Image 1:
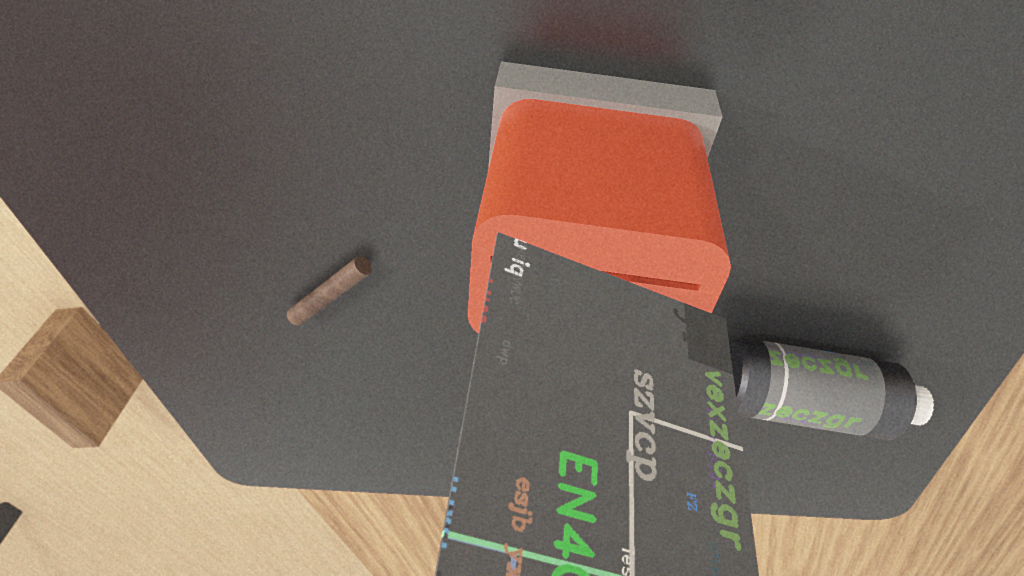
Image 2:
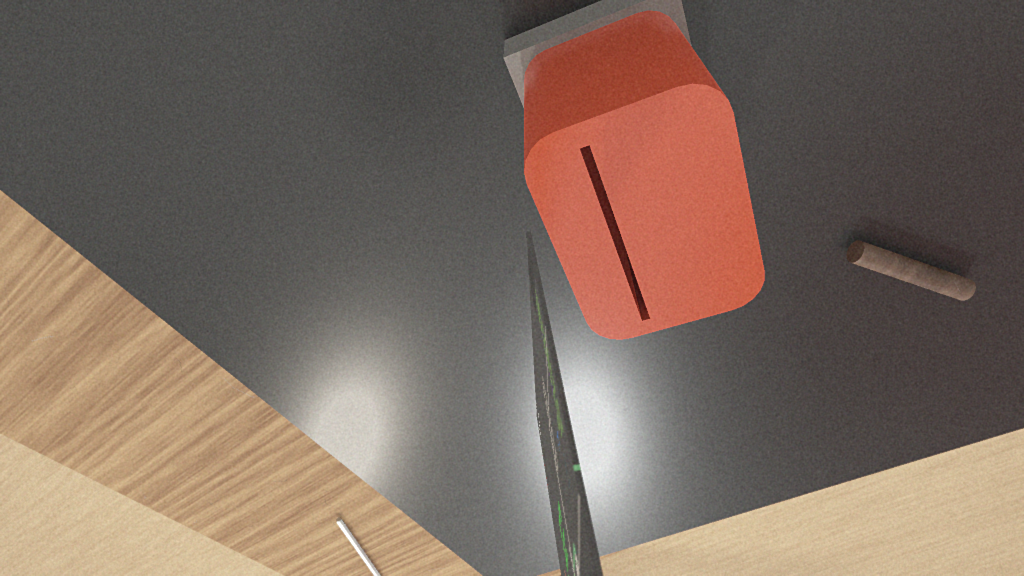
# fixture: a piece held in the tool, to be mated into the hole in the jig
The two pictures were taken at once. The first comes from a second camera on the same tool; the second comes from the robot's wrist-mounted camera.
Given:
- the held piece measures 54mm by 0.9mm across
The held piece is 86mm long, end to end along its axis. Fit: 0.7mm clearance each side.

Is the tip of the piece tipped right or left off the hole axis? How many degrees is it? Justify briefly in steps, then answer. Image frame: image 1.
Tip at [616, 277]
50 mm back along its center line: [613, 515]
If it were straight, that would be at [621, 501]
The difference has a component of 7.1 px left
At about 6.53 px/mm, that's 7.1 / 6.53 = 1.1 mm
Its tail end leans asin(1.1 / 50) = 1° that way, so its tip points right
=> right, 1 degree

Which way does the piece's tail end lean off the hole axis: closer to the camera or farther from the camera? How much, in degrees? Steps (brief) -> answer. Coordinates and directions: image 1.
Tip at [616, 277]
50 mm back along its center line: [613, 515]
If it were straight, that would be at [621, 501]
The difference has a component of 15.6 px farther from the camera
At about 3.1 px/mm, that's 15.6 / 3.1 = 5.0 mm
Its tail end leans asin(5.0 / 50) = 6° that way, so its tip points closer to the camera
=> farther, 6 degrees

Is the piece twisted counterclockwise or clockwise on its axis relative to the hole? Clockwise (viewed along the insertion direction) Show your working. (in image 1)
Across its tip, its midline runs from [503, 234] to [719, 316]
Matched to the hole, that would run from [494, 260] to [738, 294]
So it's rolled about 18° clockwise
=> clockwise

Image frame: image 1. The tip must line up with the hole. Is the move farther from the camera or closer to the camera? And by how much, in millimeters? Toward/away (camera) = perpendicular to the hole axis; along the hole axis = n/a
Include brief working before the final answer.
Image 1: tip at [616, 277], hole at [594, 273]
Image 2: tip at [533, 333], hole at [618, 241]
Let g be the gap along the axis, d the offset away from image 1's camera, and s the offset to the right in image 1
s ≈ 5.0 mm
In image 1 it looks 0.9 mm out along the axis: 0.68 g + 0.74 d - 0.02 s = 0.9
In image 2 it looks -22.9 mm across the axis (right is positive): 0.96 d - 0.29 s = -22.9
Solving: g = 25.8 mm, d = -22.3 mm
=> farther, 22.3 mm

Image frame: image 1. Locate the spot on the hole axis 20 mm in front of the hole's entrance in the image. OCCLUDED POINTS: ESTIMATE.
[594, 329]

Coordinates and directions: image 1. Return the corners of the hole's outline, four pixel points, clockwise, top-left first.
[490, 255], [700, 284], [697, 290], [490, 262]

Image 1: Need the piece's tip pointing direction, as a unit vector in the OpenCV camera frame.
[0.11, -0.76, 0.64]

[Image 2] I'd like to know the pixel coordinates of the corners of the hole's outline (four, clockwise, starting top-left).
[579, 148], [589, 145], [650, 318], [641, 320]

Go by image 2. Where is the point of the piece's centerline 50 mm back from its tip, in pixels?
[567, 527]

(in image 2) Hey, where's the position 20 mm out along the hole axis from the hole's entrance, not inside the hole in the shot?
[628, 290]

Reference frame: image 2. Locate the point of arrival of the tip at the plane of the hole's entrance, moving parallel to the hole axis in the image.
[532, 267]

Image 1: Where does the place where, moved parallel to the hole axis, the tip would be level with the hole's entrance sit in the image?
[614, 203]

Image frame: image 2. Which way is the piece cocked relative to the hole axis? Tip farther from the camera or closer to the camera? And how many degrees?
farther, 1 degree

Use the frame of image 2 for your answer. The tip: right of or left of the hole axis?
left

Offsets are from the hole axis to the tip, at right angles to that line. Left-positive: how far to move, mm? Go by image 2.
-22.5 mm
